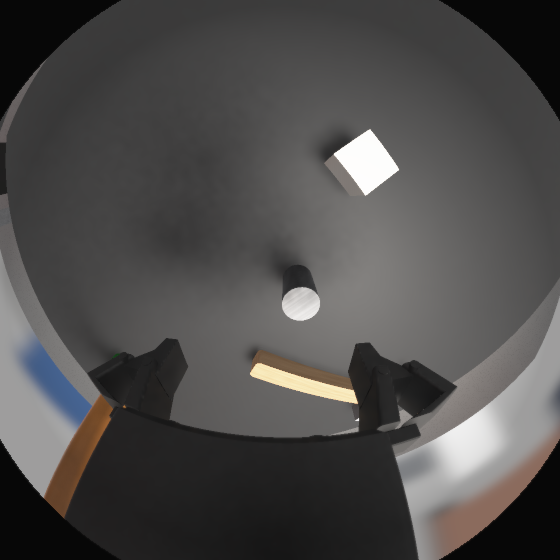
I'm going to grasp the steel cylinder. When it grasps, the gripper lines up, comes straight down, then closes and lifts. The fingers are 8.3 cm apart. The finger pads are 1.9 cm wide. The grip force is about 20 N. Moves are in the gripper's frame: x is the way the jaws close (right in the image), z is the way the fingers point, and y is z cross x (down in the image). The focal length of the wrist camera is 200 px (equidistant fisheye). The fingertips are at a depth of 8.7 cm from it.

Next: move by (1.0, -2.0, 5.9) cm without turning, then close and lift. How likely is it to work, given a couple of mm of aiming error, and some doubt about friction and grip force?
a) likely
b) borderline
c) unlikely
b

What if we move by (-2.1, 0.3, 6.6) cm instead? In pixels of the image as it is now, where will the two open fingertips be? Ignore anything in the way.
(195, 297) and (299, 299)
